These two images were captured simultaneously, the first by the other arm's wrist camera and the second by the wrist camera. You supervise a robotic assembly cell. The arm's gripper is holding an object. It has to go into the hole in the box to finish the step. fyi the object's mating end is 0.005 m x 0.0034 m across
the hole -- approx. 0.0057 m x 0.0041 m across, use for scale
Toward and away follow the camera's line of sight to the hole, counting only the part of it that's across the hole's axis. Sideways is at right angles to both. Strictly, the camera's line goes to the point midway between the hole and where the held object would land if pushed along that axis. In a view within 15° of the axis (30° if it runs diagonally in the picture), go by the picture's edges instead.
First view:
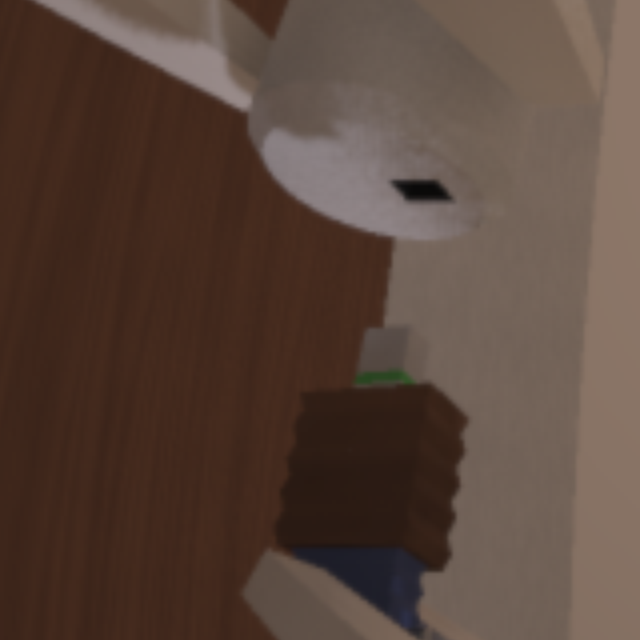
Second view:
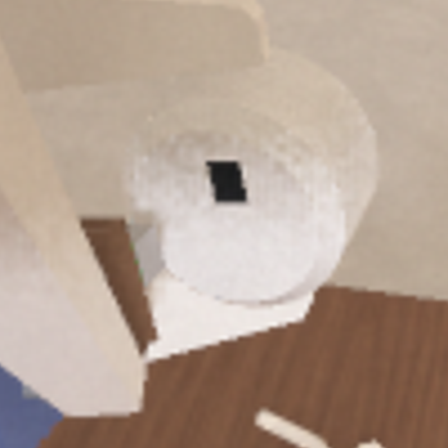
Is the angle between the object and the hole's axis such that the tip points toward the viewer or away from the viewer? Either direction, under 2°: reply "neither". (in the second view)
neither
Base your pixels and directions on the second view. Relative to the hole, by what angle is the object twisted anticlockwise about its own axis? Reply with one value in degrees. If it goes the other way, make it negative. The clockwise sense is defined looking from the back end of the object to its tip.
4
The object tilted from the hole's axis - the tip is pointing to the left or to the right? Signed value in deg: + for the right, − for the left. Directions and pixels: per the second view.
7
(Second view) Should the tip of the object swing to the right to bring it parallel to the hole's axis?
no
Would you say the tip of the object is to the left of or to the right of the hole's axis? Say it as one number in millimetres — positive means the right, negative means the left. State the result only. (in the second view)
-3.5
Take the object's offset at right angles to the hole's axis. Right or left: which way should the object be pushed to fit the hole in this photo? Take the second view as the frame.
It should be pushed to the right.
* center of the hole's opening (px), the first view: (422, 191)
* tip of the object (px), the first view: (398, 335)
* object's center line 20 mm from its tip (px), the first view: (361, 541)
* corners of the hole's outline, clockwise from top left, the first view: (389, 180), (438, 180), (456, 202), (407, 201)
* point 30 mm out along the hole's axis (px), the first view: (355, 485)
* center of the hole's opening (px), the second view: (227, 182)
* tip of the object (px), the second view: (147, 244)
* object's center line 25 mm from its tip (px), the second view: (19, 376)
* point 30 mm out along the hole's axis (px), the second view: (121, 347)
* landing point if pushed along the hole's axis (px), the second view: (204, 162)
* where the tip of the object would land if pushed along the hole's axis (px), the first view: (436, 179)
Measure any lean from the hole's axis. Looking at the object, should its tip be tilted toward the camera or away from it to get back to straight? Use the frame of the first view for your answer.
toward
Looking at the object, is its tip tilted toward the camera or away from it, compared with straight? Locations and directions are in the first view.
away
